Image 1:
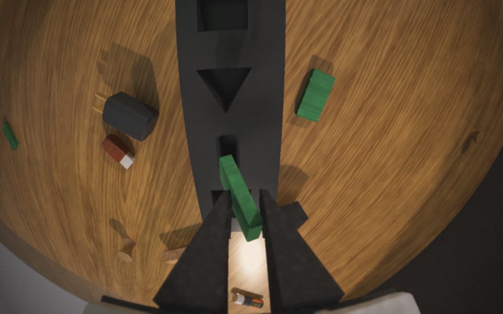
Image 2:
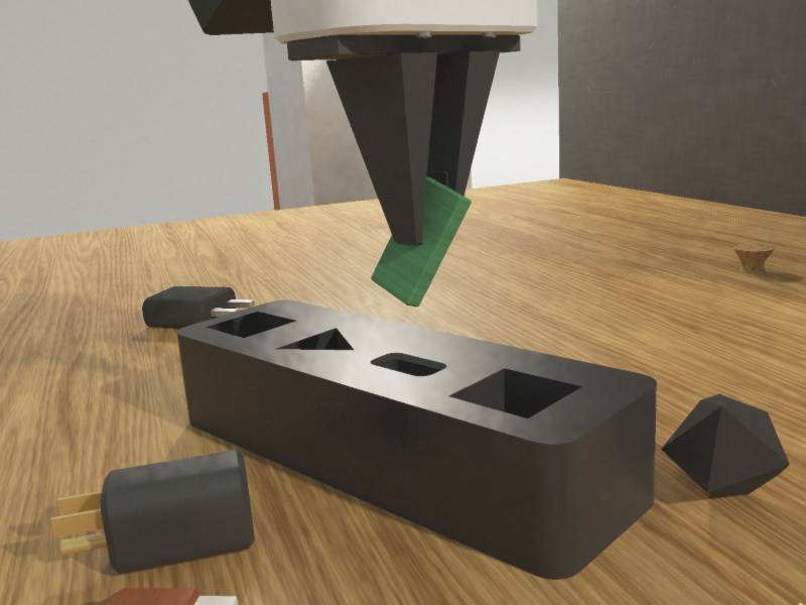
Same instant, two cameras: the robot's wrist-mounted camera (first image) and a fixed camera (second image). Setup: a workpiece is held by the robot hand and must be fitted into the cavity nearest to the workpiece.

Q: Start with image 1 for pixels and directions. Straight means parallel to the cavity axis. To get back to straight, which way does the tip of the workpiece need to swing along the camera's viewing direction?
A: Away from the camera

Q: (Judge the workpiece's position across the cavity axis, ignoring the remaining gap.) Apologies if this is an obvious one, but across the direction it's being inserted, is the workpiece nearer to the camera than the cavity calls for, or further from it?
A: nearer

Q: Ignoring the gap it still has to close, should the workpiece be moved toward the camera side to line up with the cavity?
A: No

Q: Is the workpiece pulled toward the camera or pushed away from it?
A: pulled

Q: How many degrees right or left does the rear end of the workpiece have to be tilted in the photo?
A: 24° left.

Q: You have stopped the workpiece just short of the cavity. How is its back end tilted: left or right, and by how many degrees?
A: Right, 24°

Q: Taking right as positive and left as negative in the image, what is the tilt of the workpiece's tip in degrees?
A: -24°
